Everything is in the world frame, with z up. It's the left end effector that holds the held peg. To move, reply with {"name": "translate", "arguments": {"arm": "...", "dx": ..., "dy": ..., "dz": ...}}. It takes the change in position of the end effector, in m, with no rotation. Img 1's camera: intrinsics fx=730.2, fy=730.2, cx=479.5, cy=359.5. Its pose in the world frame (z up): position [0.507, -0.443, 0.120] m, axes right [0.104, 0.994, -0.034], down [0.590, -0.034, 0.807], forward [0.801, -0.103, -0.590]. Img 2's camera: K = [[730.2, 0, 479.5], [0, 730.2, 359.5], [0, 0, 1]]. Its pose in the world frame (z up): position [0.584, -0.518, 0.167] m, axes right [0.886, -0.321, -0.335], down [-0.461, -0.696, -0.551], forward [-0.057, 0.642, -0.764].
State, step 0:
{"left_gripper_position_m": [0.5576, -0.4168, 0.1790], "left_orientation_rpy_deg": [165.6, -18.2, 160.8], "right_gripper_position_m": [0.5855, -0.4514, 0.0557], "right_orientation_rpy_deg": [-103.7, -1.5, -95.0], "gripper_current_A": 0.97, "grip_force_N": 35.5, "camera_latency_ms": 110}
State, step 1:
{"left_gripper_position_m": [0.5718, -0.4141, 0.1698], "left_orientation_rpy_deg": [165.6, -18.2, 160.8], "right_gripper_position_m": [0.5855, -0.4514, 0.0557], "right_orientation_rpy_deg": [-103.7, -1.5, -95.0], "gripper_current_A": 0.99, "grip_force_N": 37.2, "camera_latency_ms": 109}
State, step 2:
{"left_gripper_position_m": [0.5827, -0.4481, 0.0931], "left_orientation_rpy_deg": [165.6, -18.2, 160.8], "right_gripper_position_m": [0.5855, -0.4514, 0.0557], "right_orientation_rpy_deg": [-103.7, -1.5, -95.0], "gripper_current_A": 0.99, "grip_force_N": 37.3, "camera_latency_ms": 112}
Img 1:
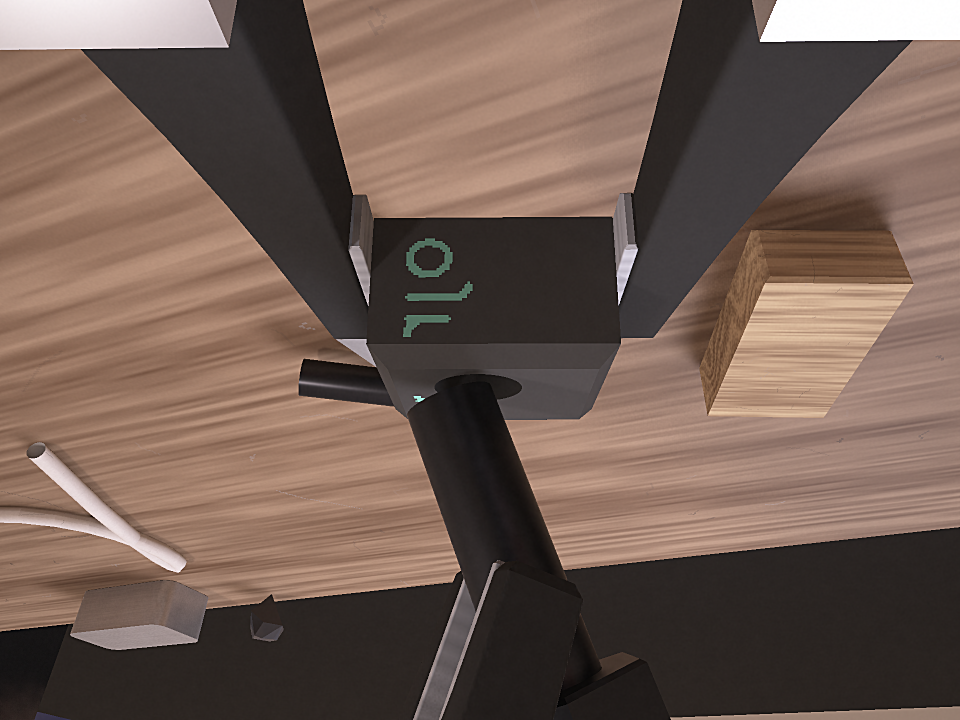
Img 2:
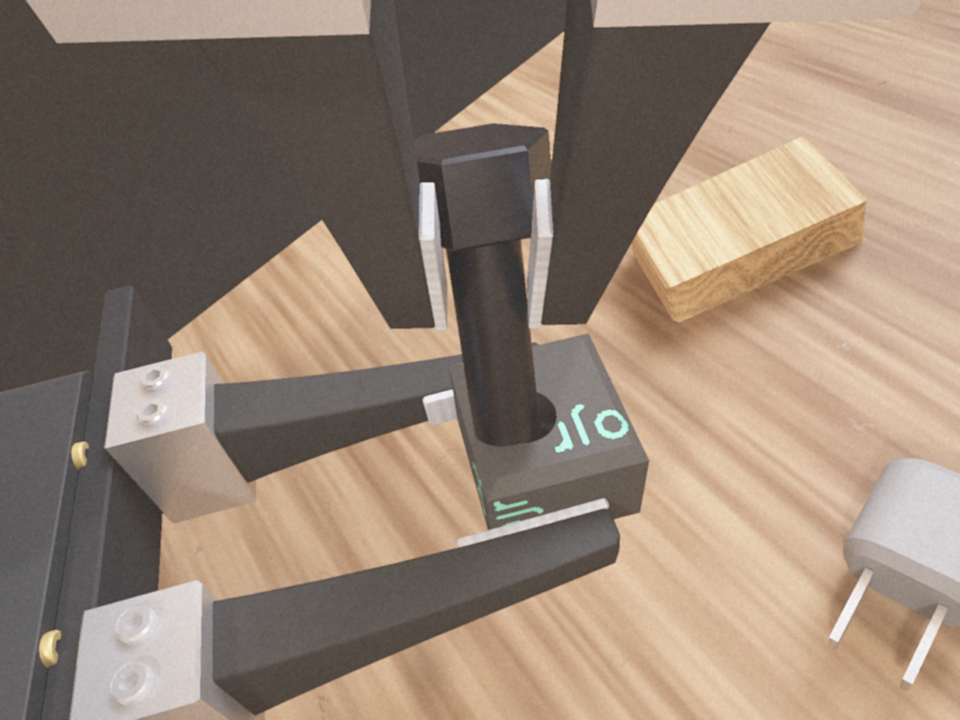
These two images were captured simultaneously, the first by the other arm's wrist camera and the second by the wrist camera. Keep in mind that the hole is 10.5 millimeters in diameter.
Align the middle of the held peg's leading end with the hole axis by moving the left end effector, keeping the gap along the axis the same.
{"name": "translate", "arguments": {"arm": "left", "dx": 0.0036, "dy": 0.0029, "dz": -0.0011}}

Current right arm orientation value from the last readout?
[-103.7, -1.5, -95.0]
